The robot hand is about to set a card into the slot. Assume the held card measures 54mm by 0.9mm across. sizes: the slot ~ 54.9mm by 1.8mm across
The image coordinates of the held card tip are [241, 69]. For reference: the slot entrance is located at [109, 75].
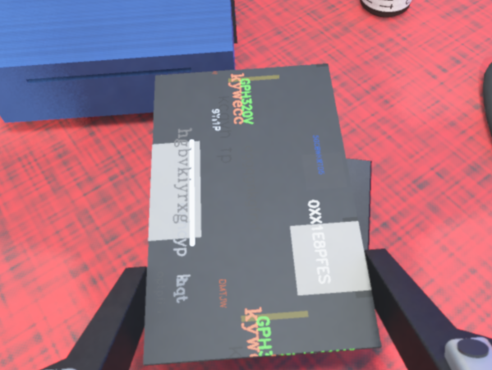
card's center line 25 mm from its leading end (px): [246, 135]
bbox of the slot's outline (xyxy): [27, 67, 190, 83]
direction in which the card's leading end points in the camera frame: [-0.07, -0.87, 0.50]
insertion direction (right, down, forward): [-0.06, -0.83, 0.56]
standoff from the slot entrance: 9 mm
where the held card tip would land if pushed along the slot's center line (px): [240, 49]
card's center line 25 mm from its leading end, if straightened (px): [246, 131]
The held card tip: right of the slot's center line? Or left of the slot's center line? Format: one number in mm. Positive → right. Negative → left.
+42
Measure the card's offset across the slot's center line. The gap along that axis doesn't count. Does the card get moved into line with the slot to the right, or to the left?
left
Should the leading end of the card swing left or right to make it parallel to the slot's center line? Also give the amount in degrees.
0.8 degrees right
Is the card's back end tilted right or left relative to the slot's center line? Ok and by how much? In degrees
0.8 degrees right
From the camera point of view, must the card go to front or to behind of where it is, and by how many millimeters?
To behind, 15 mm
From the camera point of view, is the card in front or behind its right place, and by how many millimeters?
In front, 15 mm
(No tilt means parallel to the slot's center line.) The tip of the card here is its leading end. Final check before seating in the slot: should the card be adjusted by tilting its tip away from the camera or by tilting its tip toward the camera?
It should be adjusted by tilting its tip 4.3° away from the camera.
